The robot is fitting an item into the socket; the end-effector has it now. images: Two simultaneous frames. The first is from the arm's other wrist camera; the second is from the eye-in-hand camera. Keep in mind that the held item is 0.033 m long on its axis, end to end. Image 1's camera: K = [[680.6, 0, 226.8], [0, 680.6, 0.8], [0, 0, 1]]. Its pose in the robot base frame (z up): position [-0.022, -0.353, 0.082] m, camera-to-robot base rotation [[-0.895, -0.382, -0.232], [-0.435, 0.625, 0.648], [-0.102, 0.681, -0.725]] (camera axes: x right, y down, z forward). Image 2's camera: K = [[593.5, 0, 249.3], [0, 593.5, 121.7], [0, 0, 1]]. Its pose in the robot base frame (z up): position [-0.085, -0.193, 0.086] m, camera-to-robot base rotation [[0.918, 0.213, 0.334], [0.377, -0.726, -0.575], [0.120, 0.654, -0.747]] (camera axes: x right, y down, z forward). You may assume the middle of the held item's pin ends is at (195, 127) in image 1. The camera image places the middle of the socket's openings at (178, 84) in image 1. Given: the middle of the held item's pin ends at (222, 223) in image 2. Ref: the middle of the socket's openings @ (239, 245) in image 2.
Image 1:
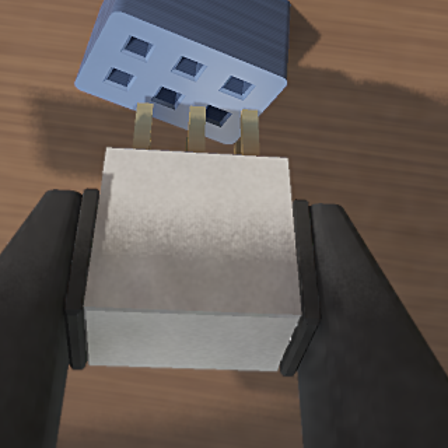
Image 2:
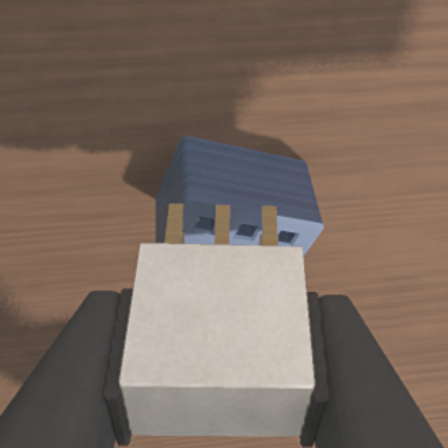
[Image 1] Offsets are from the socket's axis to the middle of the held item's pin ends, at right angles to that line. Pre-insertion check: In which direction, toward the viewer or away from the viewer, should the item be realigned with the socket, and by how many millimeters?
Toward the viewer, 8 mm
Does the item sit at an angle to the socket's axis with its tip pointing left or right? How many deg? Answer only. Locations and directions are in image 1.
Left, 6°
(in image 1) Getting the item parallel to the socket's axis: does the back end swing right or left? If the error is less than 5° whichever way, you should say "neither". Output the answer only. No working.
Left
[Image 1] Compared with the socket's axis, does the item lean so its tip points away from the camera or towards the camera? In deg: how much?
Away, 2°
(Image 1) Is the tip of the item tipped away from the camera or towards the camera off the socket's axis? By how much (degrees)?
Away, 2°
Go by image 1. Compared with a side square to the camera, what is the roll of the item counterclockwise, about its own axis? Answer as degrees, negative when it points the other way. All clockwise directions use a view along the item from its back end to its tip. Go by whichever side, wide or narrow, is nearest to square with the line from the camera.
-4
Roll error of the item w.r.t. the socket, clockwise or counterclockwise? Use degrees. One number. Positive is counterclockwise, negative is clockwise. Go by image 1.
20
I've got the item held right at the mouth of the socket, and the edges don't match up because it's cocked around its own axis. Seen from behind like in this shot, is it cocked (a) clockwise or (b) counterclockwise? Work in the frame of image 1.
b
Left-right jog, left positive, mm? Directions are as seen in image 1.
4 mm
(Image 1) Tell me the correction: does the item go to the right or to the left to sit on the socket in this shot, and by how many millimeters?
To the left, 4 millimeters
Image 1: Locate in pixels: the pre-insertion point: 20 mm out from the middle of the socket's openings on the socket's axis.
(154, 202)
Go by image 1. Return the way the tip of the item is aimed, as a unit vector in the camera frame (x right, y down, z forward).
[-0.01, -0.67, 0.74]
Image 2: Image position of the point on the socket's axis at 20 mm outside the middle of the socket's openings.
(252, 343)
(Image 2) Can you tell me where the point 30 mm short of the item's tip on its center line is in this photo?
(217, 394)
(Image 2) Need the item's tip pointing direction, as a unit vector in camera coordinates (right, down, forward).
[-0.01, -0.67, 0.74]
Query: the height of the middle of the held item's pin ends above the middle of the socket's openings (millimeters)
1 mm
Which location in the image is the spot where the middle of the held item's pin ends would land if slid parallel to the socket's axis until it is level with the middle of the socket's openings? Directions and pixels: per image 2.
(221, 218)
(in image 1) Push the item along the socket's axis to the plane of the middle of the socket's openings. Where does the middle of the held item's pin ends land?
(196, 120)
